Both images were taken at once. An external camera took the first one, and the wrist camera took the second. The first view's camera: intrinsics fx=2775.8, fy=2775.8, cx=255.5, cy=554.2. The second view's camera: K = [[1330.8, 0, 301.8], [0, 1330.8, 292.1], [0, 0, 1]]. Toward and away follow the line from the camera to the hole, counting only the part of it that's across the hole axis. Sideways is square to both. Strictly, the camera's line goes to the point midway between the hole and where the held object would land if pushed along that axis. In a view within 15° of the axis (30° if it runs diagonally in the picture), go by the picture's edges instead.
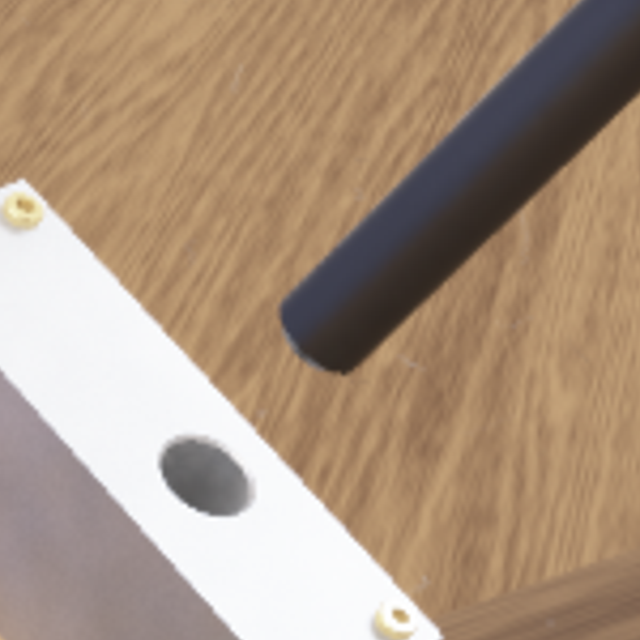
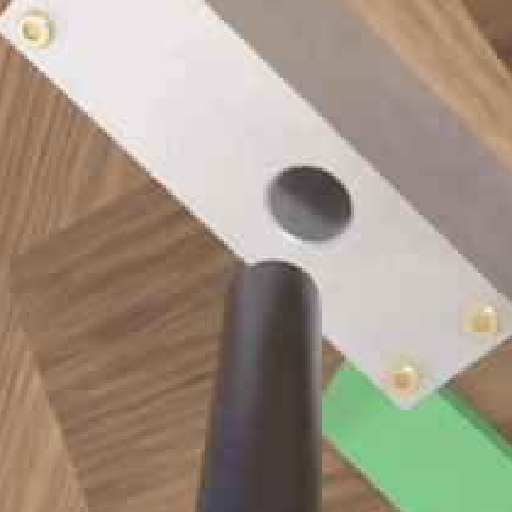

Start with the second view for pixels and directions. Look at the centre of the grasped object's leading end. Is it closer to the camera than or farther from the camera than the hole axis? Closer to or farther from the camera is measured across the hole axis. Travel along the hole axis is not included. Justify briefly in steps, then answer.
The second view: tip at (273, 297), hole at (309, 207)
The first view: tip at (309, 344), hole at (207, 475)
Let g be the gap along the axis, d the offset away from the second view's camera, and s the offset to the right in the second view
s ≈ 2.1 mm
In the second view it looks 14.0 mm out along the axis: 0.52 g + 0.85 d - 0.01 s = 14.0
In the first view it looks 22.7 mm out along the axis: 0.74 g - 0.67 d - 0.06 s = 22.7
Solving: g = 29.5 mm, d = -1.5 mm
Answer: closer
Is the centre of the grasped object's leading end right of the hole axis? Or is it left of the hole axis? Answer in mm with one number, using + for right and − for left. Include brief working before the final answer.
Tip at (273, 297), hole at (309, 207)
Gap along the axis ≈ 29.4 mm
Pushed straight in, it lands at (324, 205)
Its miss has a component of 12.6 px right
Scale that way ≈ 6.08 px/mm
Offset = 12.6 / 6.08 = 2.1 mm
Answer: 2.1
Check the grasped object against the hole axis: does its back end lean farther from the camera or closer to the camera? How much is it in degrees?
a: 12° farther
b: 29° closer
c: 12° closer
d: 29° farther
c
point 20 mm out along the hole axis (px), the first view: (264, 385)
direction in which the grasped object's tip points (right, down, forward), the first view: [-0.62, 0.59, 0.52]
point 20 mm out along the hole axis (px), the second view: (275, 266)
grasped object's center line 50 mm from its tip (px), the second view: (259, 491)
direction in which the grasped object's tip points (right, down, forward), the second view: [0.01, -0.43, 0.90]
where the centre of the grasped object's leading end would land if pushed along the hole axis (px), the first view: (224, 477)
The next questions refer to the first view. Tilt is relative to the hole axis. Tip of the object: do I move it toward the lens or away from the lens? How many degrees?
Away from the lens, 11°
